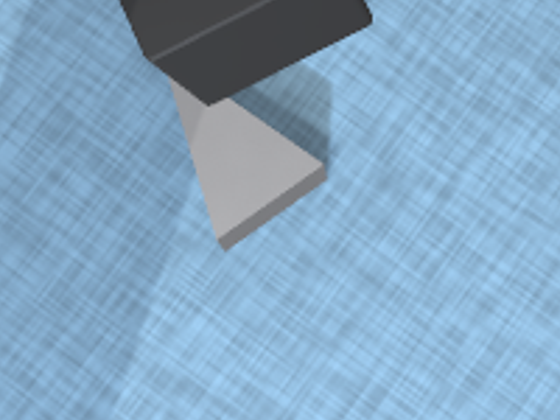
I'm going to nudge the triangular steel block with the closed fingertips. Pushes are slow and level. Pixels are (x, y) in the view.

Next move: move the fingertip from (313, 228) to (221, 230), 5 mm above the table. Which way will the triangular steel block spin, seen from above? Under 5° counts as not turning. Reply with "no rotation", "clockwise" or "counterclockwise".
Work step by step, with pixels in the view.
In the view, it goes mostly left.
The center of mass is at (237, 158). Projected to the push's height, it's at (239, 163).
The push's line passes below the center of mass.
Pushing left, below the center of mass, turns it clockwise.
Answer: clockwise
